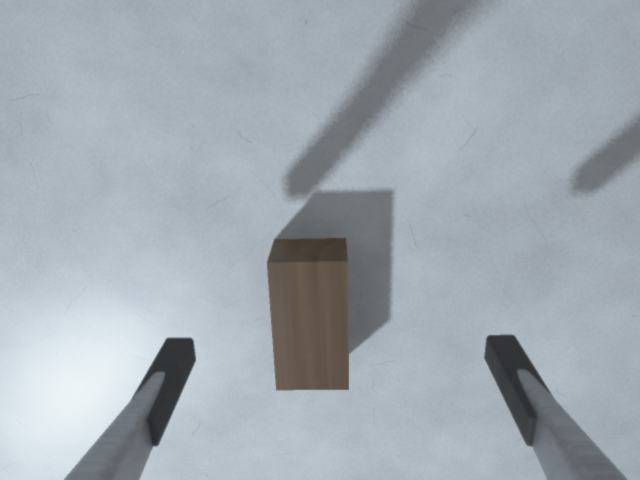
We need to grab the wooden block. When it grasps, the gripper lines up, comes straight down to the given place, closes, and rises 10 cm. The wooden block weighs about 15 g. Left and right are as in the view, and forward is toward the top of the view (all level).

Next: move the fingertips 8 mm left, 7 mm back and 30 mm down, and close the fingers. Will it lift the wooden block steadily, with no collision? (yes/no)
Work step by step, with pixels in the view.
Open fingertips: [195, 317] and [433, 315]
Their height above the table: 13 mm
Way in: clear.
The fingers overlap it by 7 mm from their tips.
Width at the pads: 24 mm
Once gripped, the pads press on it head-on.
Weight: about 15 g
Center of mass: [311, 313], 1 mm horizontally from the middle of where it's gripped
The pads can hold that.
Answer: yes
